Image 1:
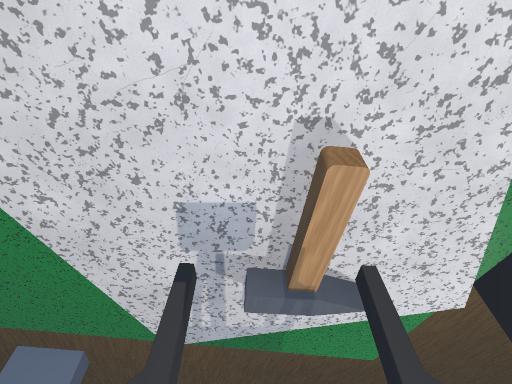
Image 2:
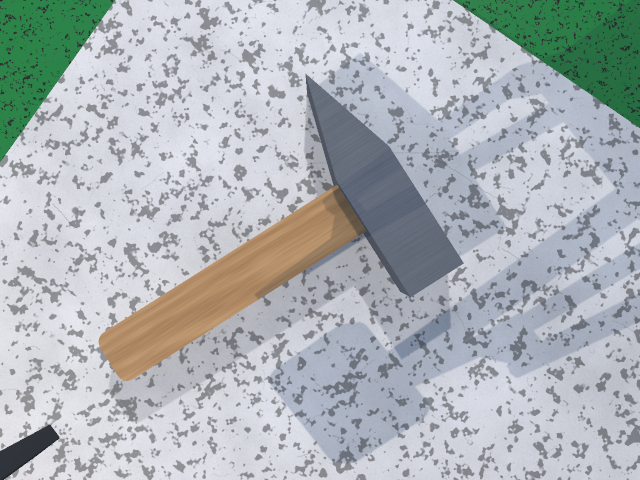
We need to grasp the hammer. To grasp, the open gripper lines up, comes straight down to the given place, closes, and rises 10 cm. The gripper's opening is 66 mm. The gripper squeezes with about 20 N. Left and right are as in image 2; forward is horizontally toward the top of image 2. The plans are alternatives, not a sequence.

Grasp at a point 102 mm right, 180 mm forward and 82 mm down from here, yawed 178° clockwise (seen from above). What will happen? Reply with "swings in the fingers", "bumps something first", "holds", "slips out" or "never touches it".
never touches it

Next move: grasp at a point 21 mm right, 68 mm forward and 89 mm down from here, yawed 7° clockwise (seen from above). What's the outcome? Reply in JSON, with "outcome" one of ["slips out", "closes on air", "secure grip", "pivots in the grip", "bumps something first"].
{"outcome": "pivots in the grip"}

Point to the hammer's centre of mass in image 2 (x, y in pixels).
(369, 206)

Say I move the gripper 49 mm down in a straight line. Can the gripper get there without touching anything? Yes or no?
Yes
